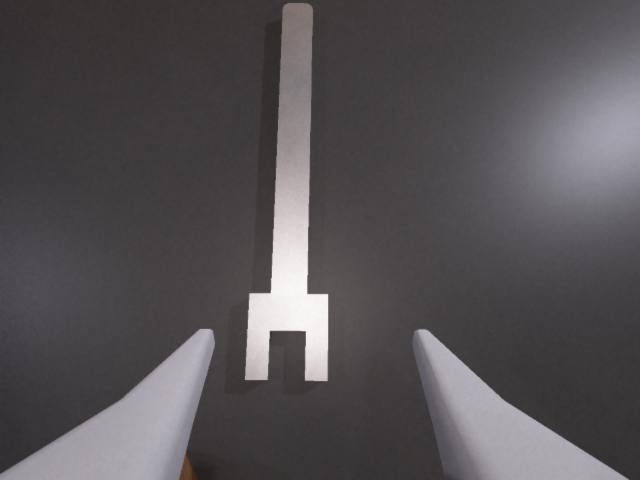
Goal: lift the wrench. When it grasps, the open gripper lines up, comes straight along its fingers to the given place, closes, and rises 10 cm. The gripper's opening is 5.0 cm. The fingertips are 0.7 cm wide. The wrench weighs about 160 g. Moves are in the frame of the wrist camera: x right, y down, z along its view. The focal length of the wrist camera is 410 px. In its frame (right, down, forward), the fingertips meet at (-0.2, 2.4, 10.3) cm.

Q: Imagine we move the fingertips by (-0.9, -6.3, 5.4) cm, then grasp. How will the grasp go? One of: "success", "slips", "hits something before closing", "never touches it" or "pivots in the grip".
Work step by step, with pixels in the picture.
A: Open fingertips: (226, 137) and (357, 139)
Their height above the table: 2.0 cm
Way in: clear.
Between the pads: nothing. They close 1.3 cm to the side of it.
Answer: never touches it

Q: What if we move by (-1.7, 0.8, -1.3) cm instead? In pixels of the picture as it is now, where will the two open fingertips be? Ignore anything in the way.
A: (119, 386) and (348, 386)

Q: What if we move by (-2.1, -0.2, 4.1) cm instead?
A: (185, 304) and (328, 305)
